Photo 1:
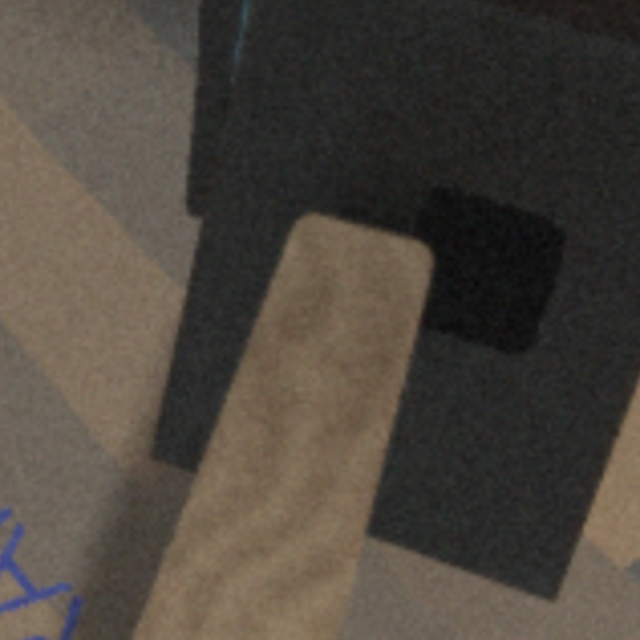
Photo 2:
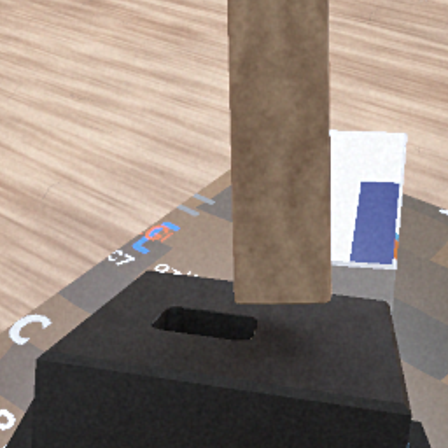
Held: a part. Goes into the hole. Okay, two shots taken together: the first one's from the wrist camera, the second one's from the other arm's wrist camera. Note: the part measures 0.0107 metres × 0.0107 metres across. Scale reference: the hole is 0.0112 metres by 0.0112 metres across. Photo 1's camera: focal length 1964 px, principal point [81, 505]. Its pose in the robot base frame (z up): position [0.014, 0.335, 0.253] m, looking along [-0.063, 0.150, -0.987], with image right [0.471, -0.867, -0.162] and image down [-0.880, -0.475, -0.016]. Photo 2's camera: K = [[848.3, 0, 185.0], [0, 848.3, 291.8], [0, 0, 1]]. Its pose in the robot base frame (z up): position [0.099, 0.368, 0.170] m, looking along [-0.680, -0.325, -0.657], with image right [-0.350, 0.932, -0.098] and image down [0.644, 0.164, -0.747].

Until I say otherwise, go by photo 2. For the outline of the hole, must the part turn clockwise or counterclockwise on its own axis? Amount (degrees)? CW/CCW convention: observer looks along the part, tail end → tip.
1° counterclockwise

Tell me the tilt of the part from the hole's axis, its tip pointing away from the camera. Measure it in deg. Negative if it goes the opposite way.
-7

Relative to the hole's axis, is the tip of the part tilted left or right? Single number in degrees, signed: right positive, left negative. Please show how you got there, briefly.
Tip at [284, 298]
30 mm back along its center line: [279, 33]
If it were straight, that would be at [317, 29]
The difference has a component of 36.1 px left
At about 9.14 px/mm, that's 36.1 / 9.14 = 3.9 mm
Its tail end leans asin(3.9 / 30) = 7° that way, so its tip points right
Final answer: 7
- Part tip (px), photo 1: [351, 288]
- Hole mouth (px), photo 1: [477, 272]
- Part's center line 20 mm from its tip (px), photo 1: [306, 428]
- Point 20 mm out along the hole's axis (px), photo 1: [414, 372]
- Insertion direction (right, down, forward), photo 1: [0.38, -0.43, 0.82]
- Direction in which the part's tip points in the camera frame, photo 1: [0.26, -0.55, 0.79]
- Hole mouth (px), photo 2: [206, 322]
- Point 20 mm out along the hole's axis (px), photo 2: [224, 146]
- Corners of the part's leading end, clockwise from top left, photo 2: [232, 304], [244, 294], [332, 293], [329, 304]
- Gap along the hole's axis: 3.3 mm
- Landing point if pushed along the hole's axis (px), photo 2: [281, 325]
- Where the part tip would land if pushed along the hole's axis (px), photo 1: [362, 274]

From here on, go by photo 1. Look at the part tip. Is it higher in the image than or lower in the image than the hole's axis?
Lower

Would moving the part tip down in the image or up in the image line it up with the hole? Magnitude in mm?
1.4 mm up
